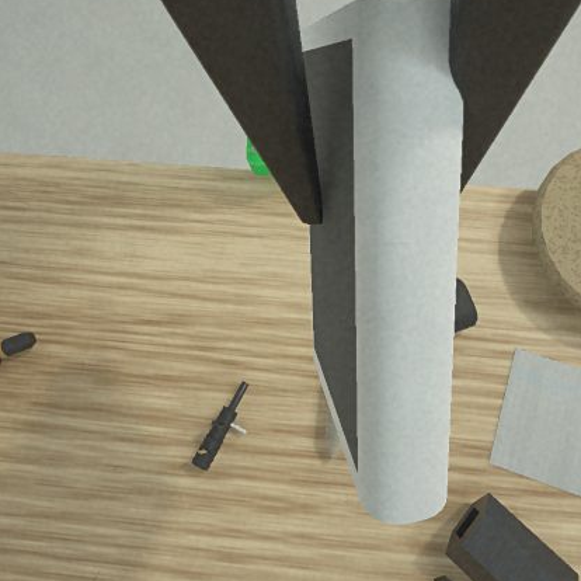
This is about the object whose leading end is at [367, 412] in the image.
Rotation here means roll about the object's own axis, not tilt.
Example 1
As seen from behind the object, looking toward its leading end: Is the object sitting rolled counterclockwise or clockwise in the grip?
Counterclockwise
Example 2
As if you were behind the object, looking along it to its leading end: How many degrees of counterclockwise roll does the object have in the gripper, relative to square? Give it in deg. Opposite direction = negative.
+16
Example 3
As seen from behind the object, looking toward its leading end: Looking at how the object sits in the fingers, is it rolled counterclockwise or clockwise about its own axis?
Counterclockwise
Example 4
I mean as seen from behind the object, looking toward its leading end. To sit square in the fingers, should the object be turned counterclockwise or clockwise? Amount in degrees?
Clockwise, 16°
